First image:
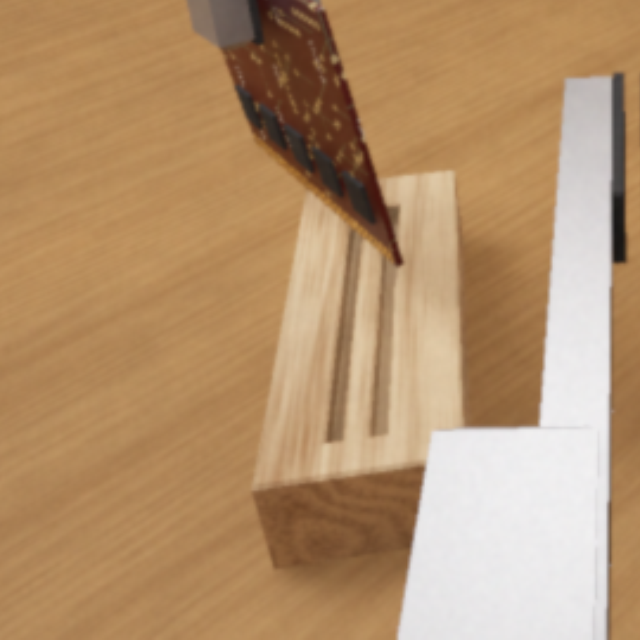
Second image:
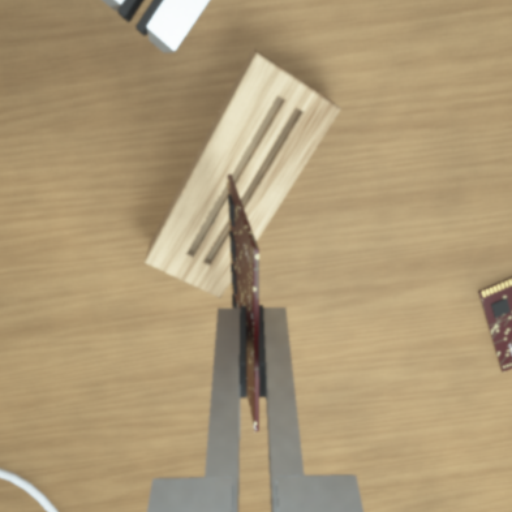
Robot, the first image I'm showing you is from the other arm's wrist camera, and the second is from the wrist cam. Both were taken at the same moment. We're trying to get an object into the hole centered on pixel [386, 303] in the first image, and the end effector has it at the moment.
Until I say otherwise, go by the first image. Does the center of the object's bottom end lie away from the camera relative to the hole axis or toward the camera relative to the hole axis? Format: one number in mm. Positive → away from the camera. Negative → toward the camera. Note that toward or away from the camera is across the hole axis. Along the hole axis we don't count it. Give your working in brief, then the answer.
The first image: leading end at [323, 198], hole at [386, 303]
The second image: leading end at [232, 259], hole at [232, 182]
Let g be the gap along the axis, d the offset away from the first image's camera, and s the offset to the right in the first image
s ≈ -9.2 mm
In the first image it looks 26.2 mm out along the axis: 0.77 g + 0.64 d + 0.02 s = 26.2
In the second image it looks 30.4 mm out along the axis: 0.3 g + 0.87 d - 0.4 s = 30.4
Solving: g = 12.2 mm, d = 26.5 mm
So: +26.5

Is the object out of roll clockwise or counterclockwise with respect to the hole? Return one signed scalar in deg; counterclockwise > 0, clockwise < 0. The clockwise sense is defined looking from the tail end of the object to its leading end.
+32
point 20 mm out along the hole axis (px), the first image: [373, 229]
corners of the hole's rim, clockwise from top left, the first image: [385, 205], [398, 203], [387, 432], [369, 435]
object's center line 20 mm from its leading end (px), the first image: [298, 126]
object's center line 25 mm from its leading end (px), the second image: [240, 292]
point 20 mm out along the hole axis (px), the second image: [233, 199]
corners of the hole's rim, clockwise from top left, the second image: [277, 95], [284, 100], [193, 257], [186, 254]
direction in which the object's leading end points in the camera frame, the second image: [-0.16, -0.55, 0.82]
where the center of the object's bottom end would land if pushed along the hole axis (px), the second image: [231, 247]
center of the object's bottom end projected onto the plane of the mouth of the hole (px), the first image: [331, 240]

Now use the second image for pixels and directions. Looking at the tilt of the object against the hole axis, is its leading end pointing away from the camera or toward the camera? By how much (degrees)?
3° toward

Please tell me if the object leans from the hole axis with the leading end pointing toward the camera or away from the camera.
toward
